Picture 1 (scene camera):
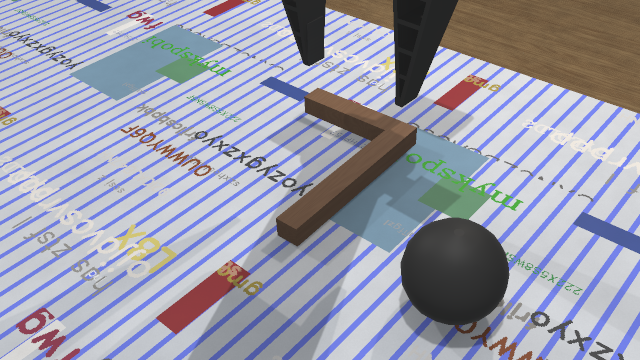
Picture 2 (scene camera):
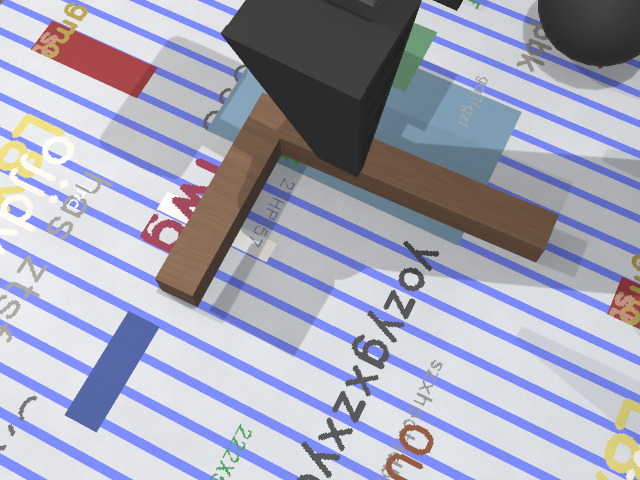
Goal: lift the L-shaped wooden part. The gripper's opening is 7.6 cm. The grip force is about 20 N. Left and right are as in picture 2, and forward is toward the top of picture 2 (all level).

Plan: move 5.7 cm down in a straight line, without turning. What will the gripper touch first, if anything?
Nothing
